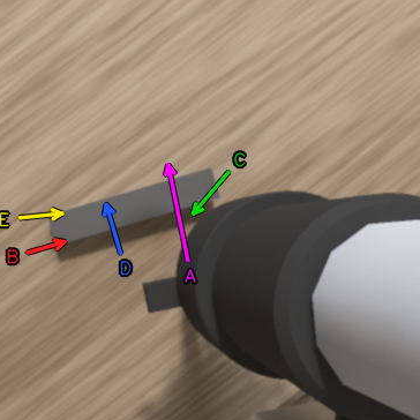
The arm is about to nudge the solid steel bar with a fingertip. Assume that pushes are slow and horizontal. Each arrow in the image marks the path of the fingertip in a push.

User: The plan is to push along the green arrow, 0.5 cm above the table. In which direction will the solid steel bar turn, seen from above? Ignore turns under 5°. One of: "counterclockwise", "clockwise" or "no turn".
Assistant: clockwise
